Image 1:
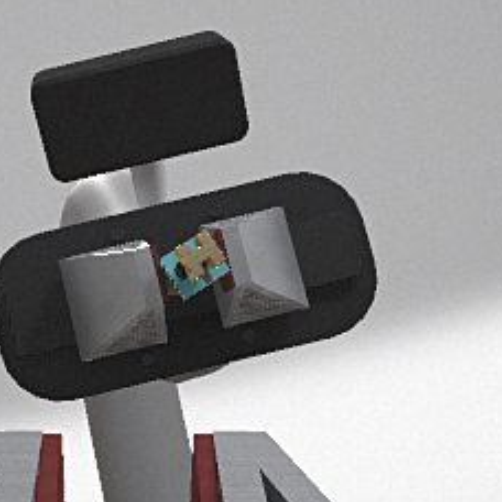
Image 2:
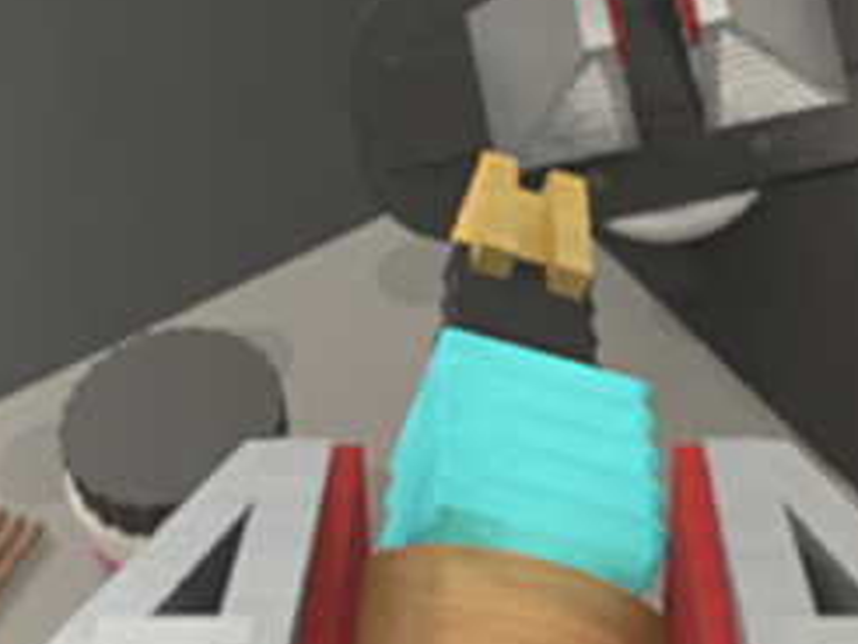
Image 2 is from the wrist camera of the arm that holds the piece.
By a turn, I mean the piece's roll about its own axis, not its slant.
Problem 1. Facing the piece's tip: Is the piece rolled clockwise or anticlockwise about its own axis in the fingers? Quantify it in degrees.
19 degrees anticlockwise

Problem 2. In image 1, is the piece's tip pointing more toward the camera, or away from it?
toward
